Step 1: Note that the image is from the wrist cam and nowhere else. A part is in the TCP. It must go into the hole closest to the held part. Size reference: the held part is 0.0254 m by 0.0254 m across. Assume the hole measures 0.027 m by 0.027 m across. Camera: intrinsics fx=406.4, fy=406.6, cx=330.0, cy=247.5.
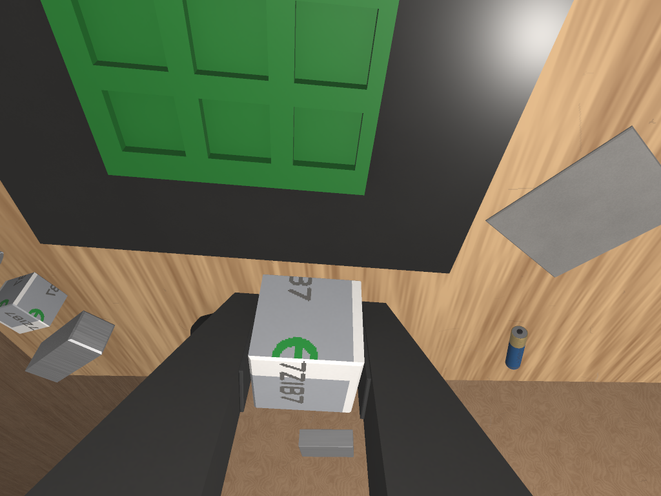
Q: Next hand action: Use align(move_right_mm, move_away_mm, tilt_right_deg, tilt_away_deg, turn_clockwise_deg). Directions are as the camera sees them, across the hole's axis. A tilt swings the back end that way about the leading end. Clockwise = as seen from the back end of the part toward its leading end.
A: align(1.5, -4.0, 0, 2, 0)
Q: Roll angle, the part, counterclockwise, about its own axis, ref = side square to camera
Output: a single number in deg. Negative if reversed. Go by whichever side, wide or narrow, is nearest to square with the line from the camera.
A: 0
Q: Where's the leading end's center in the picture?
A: [310, 305]
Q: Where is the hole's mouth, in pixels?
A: [326, 140]
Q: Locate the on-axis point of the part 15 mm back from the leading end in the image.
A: [306, 353]
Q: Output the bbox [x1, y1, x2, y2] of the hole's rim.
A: [292, 106, 363, 170]
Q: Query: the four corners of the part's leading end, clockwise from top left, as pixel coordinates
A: [265, 274], [358, 280], [348, 332], [268, 327]
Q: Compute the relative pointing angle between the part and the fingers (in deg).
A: 17
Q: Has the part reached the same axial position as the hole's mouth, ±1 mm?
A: no
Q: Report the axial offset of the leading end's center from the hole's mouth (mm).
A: 79.3
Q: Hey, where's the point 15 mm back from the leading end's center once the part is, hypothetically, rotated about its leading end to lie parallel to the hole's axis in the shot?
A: [306, 353]
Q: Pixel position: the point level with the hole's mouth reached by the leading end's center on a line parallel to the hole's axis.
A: [321, 148]
